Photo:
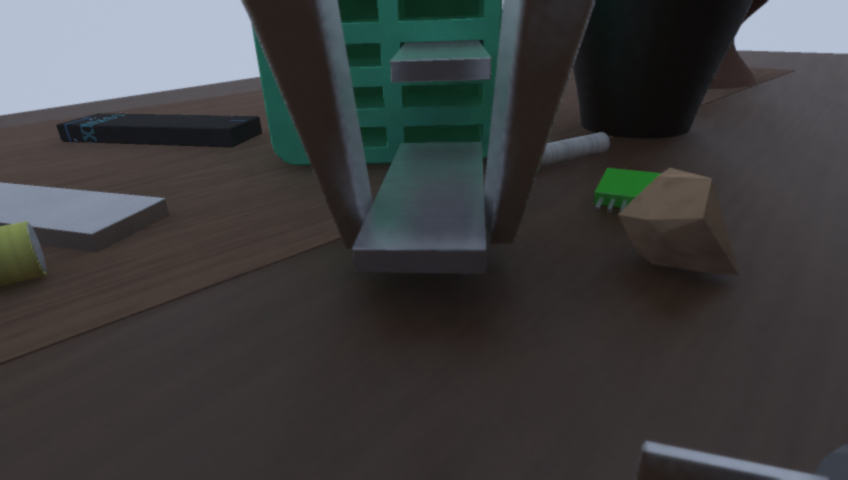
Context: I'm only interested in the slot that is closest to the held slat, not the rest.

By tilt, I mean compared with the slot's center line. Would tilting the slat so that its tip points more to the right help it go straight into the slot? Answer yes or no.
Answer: no
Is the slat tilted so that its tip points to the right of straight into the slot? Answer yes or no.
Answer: yes
